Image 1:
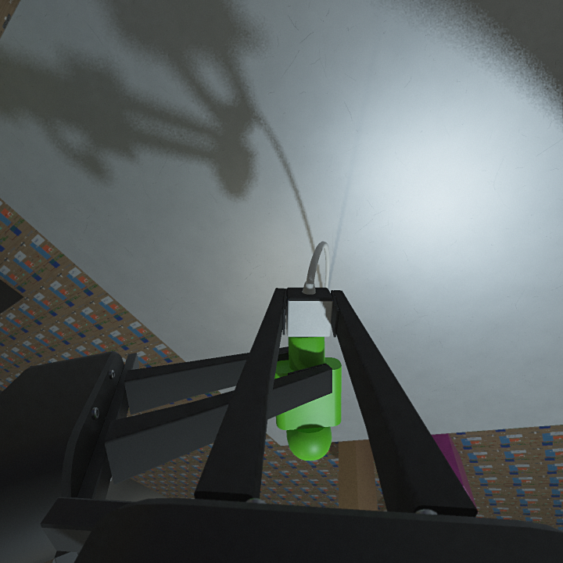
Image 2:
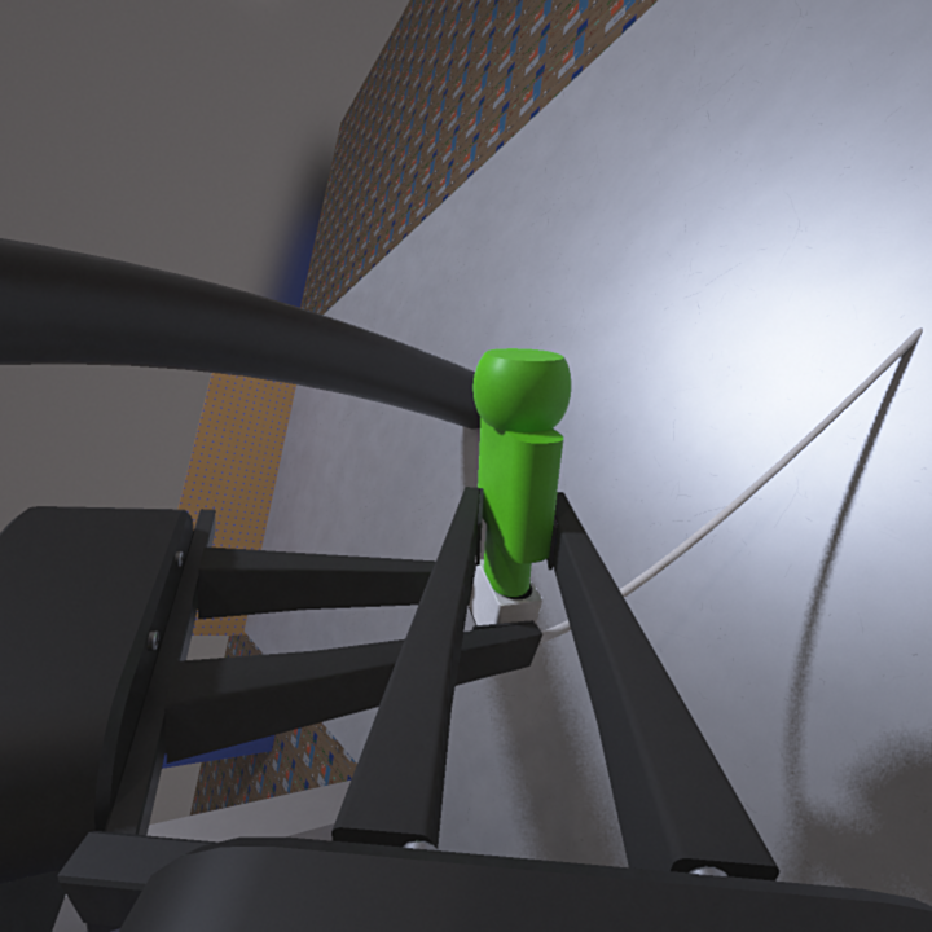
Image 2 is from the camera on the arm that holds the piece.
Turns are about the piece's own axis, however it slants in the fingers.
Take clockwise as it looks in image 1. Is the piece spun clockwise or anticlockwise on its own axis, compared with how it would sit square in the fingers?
Clockwise

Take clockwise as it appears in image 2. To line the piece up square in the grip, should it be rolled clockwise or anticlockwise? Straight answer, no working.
Clockwise
